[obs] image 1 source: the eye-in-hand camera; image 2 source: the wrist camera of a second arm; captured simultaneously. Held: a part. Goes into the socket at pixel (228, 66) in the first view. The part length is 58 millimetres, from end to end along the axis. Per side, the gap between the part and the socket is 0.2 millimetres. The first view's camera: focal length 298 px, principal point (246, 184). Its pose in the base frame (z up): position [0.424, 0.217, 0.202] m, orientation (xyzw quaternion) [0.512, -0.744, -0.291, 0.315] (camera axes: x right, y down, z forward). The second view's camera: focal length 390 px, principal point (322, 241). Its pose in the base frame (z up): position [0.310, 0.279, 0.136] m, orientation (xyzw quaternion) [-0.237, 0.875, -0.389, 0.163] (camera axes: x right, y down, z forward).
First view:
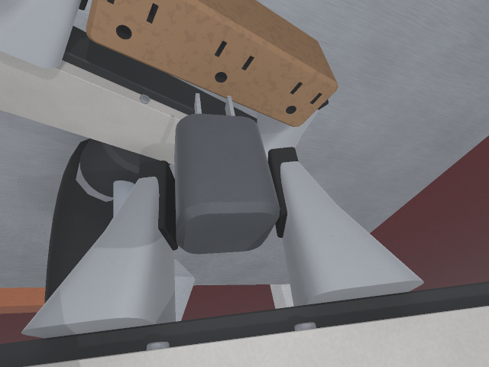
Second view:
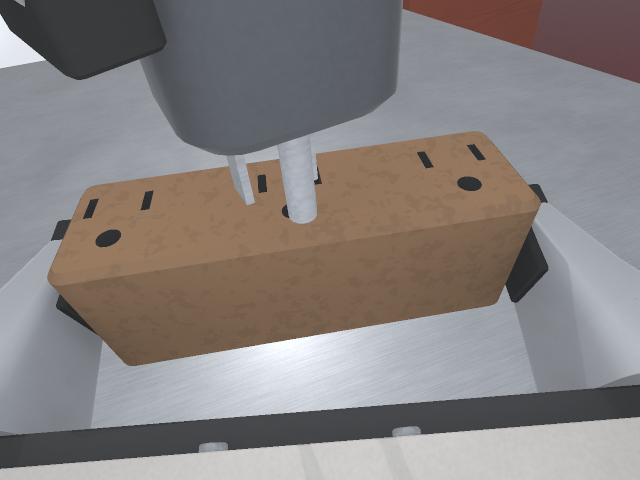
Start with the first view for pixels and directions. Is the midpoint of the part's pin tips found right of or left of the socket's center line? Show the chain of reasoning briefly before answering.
Tip at (211, 110), socket at (228, 66)
Gap along the axis ≈ 11.1 mm
Pushed straight in, it lands at (209, 93)
Its miss has a component of 21.7 px left
Scale that way ≈ 2.36 px/mm
Offset = 21.7 / 2.36 = 9.2 mm
Answer: left
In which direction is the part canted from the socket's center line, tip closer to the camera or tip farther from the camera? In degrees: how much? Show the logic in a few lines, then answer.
Tip at (211, 110)
50 mm back along its center line: (225, 211)
If it were straight, that would be at (220, 215)
The difference has a component of 2.9 px closer to the camera
At about 1.49 px/mm, that's 2.9 / 1.49 = 1.9 mm
Its tail end leans asin(1.9 / 50) = 2° that way, so its tip points farther from the camera
Answer: 2° farther
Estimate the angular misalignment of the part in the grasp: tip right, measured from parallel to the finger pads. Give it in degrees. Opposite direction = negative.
-3
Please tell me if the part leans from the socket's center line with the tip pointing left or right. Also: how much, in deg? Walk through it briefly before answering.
Tip at (211, 110)
50 mm back along its center line: (225, 211)
If it were straight, that would be at (220, 215)
The difference has a component of 5.1 px right
At about 3.09 px/mm, that's 5.1 / 3.09 = 1.7 mm
Its tail end leans asin(1.7 / 50) = 2° that way, so its tip points left
Answer: 2° left
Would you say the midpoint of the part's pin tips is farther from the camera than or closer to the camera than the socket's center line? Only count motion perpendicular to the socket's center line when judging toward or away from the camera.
farther
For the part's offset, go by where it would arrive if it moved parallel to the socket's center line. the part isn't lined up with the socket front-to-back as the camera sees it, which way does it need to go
forward, toward the camera
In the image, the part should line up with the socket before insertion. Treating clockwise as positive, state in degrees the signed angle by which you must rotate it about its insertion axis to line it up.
+21°
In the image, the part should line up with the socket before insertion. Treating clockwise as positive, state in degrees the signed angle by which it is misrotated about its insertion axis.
-21°
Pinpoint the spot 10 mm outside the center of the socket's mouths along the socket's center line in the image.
(230, 81)
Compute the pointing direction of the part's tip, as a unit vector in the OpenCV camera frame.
[-0.16, -0.80, 0.58]
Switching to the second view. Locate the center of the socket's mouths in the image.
(291, 193)
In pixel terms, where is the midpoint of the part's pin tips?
(288, 198)
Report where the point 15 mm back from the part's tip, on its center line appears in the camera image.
(275, 120)
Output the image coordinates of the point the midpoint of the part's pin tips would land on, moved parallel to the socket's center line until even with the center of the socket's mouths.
(295, 241)
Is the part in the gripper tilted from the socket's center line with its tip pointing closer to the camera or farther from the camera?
closer
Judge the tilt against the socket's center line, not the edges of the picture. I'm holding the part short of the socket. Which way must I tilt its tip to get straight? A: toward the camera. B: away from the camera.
B
